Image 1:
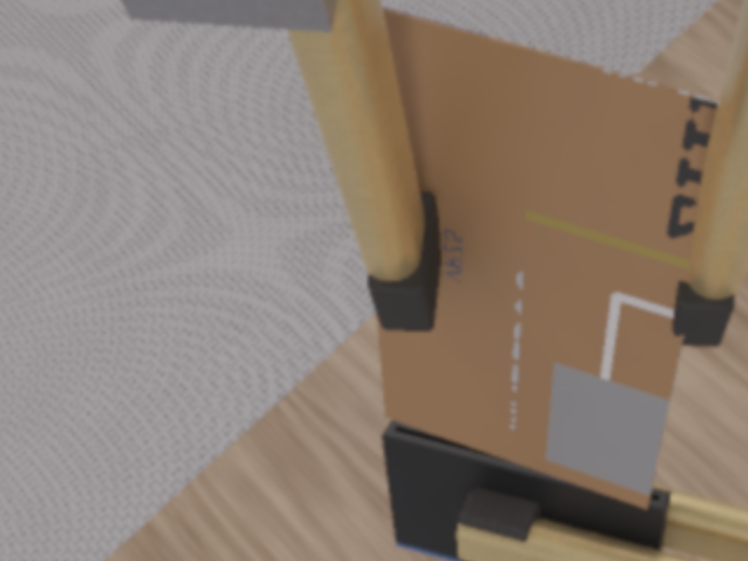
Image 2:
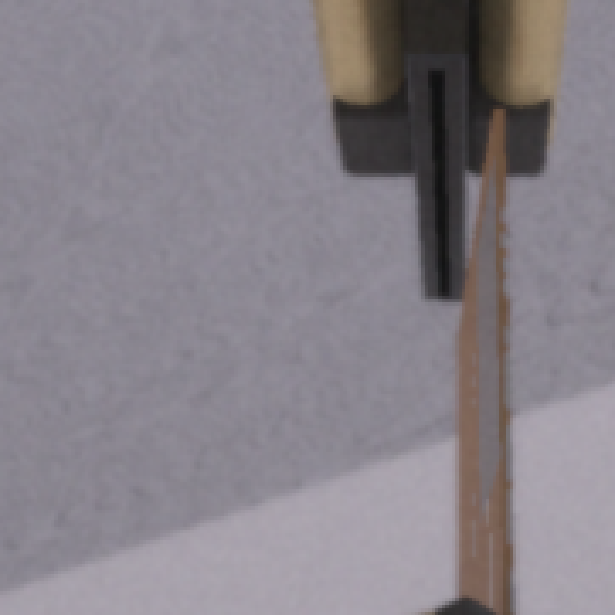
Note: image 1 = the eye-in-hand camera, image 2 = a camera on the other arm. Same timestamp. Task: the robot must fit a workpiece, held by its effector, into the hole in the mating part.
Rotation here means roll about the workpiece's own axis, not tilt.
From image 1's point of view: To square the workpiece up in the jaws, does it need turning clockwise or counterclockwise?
counterclockwise
